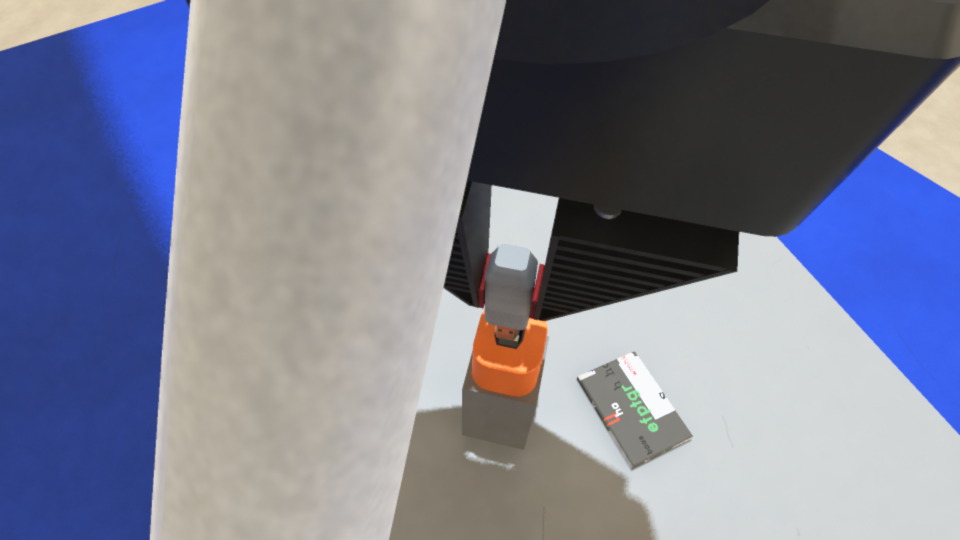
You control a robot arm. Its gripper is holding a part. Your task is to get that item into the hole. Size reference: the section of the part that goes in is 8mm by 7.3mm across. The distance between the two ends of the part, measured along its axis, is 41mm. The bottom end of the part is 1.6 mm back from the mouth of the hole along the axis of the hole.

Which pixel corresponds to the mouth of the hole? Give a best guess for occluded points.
(509, 335)

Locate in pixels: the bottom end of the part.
(507, 329)

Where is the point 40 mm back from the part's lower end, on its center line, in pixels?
(512, 259)

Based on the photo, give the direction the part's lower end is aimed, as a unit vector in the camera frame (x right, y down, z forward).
[0.00, 0.56, 0.83]

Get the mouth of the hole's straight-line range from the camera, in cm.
18.7 cm

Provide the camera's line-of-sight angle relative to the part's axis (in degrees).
27.9°

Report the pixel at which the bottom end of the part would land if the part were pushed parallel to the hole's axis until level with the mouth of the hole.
(506, 332)

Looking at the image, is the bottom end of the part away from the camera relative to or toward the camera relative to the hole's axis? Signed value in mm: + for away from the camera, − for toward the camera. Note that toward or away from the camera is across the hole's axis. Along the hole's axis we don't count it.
+1.0

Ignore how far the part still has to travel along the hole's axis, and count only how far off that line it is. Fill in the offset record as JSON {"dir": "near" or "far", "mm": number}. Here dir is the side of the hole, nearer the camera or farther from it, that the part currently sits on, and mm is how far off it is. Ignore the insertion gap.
{"dir": "far", "mm": 1.0}

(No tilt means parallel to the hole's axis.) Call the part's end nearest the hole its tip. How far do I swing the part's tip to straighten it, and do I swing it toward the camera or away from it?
2.0°, toward the camera

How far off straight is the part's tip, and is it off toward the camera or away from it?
2.0°, away from the camera

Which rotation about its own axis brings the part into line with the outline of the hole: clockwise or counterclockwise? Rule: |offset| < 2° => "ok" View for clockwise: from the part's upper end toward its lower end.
ok

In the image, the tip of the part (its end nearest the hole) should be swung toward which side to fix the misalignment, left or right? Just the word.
left

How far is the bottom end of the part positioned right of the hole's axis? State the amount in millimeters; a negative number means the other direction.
-0.9

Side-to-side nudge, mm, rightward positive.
0.9 mm

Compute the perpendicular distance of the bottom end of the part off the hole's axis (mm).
1.4 mm
